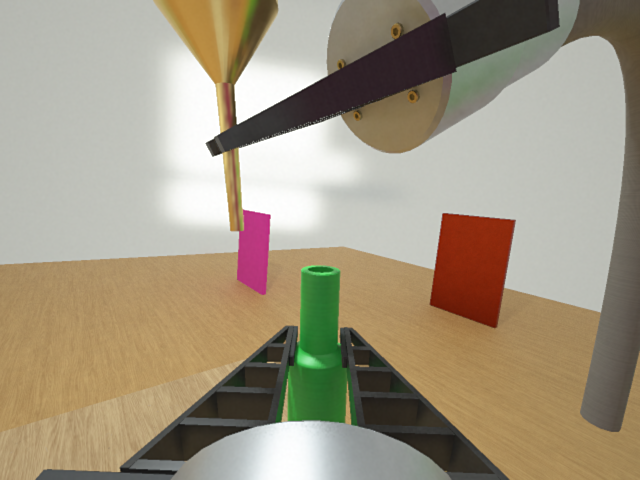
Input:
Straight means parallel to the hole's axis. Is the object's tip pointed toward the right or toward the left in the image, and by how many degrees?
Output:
Toward the right, 3°

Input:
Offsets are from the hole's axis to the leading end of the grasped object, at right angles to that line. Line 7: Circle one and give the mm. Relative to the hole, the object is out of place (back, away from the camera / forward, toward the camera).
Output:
Forward, toward the camera, 14.8 mm

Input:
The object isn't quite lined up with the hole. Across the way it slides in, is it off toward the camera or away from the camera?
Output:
toward

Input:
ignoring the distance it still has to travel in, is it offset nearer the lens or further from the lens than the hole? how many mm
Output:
nearer the lens, 14.8 mm

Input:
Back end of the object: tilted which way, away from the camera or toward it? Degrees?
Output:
Toward the camera, 5°

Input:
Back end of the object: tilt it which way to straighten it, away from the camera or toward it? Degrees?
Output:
Away from the camera, 5°

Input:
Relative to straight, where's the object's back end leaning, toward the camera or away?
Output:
It's leaning toward the camera.

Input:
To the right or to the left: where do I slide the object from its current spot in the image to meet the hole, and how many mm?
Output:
To the right, 32.2 mm

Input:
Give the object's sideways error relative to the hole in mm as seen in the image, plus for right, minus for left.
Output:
-32.2 mm

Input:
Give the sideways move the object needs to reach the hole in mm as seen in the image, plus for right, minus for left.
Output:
+32.2 mm
